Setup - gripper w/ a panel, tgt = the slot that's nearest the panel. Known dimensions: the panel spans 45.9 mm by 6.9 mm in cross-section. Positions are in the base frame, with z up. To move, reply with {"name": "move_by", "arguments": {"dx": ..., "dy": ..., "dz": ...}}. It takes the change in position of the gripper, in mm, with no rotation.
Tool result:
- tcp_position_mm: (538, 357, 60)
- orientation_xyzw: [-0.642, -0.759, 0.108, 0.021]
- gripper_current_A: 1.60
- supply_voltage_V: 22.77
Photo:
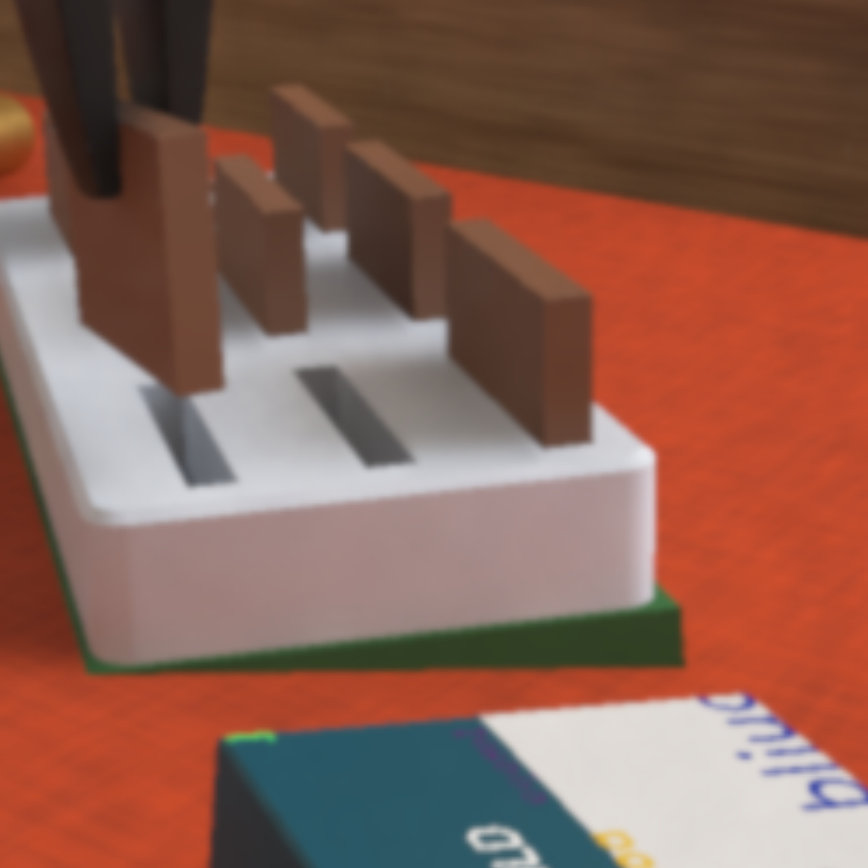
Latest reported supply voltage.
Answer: 22.77 V
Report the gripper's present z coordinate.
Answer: 60
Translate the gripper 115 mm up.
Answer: {"name": "move_by", "arguments": {"dx": 0, "dy": 0, "dz": 115}}
